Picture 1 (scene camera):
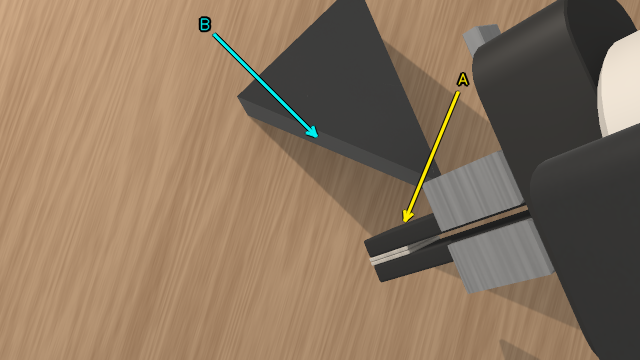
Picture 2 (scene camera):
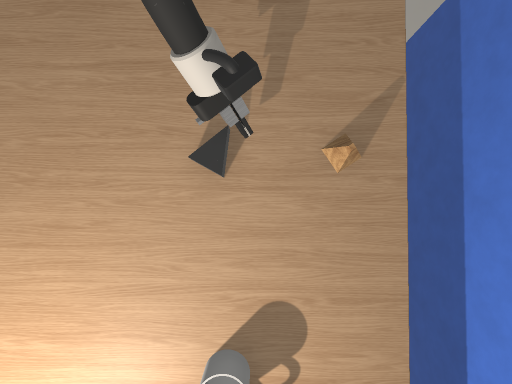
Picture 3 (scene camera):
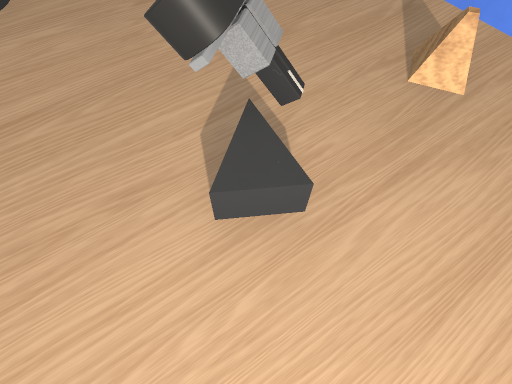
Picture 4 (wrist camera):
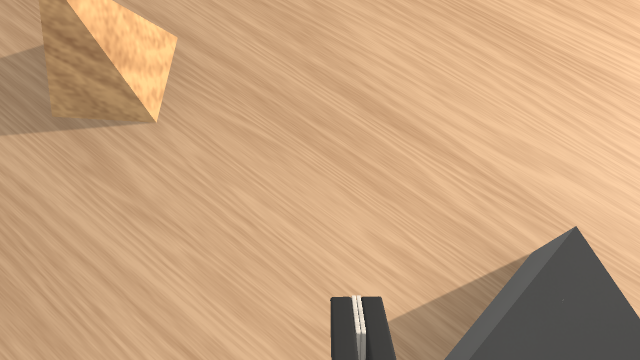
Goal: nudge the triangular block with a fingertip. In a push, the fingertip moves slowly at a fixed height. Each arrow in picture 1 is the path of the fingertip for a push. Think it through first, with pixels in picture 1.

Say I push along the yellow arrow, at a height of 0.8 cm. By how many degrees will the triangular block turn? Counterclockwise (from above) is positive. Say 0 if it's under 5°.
Center of mass: (344, 97)
Path: (457, 92) to (405, 220)
Looking along the push, its line passes 4.5 cm left of the center of mass.
Pushing on the left turns it clockwise.
Answer: -21
